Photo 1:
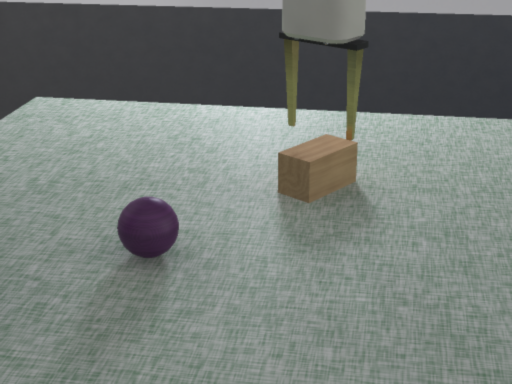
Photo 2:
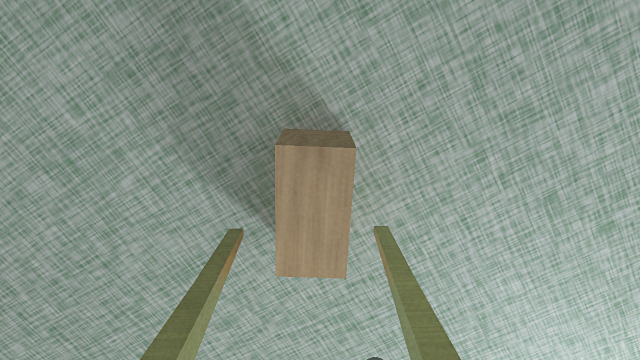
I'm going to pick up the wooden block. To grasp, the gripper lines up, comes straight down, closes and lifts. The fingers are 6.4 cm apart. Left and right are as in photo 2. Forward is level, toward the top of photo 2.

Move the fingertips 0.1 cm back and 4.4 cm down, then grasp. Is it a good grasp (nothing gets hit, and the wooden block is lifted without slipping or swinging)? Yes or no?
Yes

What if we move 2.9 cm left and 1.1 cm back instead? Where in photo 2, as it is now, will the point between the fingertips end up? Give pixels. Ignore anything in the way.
[251, 249]
